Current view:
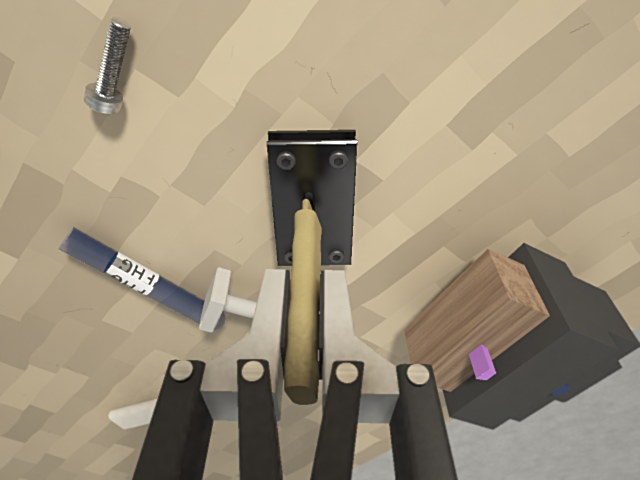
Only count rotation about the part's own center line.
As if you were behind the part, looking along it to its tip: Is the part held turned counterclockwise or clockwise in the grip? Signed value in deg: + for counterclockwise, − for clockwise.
14.8
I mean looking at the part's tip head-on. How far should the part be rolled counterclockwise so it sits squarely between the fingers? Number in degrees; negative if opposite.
14.8
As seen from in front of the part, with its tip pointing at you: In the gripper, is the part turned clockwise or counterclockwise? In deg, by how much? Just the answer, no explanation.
14.8° clockwise
